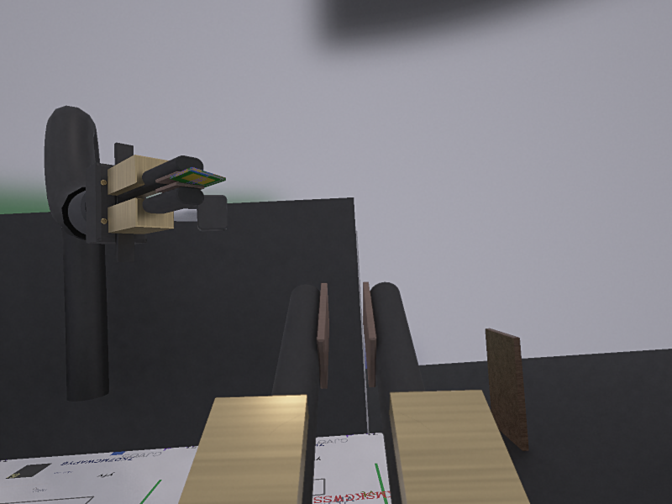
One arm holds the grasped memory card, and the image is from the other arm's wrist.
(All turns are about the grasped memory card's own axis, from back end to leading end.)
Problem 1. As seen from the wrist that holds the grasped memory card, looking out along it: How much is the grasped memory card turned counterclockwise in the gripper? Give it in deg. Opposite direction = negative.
+8
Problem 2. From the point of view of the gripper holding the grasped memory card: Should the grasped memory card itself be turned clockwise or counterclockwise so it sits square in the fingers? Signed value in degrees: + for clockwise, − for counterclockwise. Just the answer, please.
+8
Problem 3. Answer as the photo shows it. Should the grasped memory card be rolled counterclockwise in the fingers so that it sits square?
Yes
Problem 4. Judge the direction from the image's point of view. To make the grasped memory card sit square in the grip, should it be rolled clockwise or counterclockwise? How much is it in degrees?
8 degrees counterclockwise
